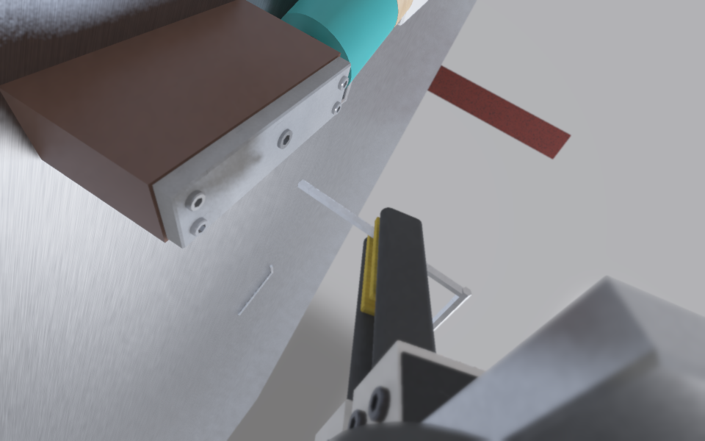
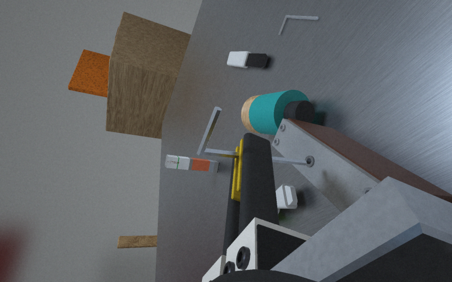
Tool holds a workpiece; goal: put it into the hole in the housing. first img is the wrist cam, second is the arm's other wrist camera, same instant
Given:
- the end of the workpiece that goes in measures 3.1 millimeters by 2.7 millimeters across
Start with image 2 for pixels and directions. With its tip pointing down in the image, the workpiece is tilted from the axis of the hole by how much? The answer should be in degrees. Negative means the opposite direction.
-1
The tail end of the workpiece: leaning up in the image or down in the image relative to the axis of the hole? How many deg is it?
down, 1°
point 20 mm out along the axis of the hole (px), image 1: [338, 171]
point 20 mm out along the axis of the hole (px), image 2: [281, 157]
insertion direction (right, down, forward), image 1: [-0.85, -0.52, 0.12]
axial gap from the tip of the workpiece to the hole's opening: 12.5 mm
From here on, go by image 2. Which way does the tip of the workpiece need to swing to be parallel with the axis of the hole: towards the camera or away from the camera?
towards
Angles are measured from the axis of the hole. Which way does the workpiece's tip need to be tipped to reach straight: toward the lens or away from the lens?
Toward the lens, by 3°.
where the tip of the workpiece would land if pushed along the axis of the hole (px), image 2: [322, 165]
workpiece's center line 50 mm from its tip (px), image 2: [219, 153]
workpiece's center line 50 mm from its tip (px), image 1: [438, 276]
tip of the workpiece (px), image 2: [304, 162]
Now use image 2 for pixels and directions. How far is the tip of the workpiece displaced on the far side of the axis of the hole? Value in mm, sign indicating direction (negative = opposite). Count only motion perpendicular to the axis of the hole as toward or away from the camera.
-10.1
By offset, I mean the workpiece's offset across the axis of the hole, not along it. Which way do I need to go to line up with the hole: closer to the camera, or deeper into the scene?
Deeper into the scene.
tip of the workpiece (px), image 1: [300, 183]
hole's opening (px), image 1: [286, 140]
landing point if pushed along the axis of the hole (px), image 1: [267, 162]
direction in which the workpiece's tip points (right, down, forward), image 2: [0.89, 0.13, 0.45]
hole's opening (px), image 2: [308, 161]
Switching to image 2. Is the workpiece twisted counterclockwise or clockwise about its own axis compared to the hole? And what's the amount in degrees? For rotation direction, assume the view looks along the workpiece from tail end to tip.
Can't tell exactly from this view: somewhere between 39° clockwise and 6° counterclockwise. A closer look or another angle would help.
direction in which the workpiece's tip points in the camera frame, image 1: [-0.82, -0.56, 0.15]
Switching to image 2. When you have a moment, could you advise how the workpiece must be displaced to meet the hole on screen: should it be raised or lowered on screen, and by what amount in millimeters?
Raised, 1.2 mm
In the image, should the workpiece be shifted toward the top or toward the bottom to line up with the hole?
Toward the top
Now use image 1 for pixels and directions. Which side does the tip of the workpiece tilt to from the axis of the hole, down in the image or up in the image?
up
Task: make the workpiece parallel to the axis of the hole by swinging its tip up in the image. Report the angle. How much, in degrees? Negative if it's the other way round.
-2
